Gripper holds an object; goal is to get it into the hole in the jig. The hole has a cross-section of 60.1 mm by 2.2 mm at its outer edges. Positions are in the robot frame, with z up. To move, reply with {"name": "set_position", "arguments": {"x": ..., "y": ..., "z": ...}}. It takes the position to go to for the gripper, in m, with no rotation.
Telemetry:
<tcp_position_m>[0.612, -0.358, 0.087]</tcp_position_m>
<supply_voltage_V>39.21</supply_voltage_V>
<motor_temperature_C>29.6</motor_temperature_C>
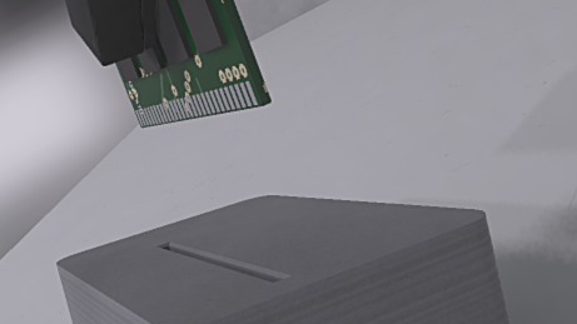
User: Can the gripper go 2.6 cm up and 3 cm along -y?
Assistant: {"name": "set_position", "arguments": {"x": 0.612, "y": -0.388, "z": 0.113}}
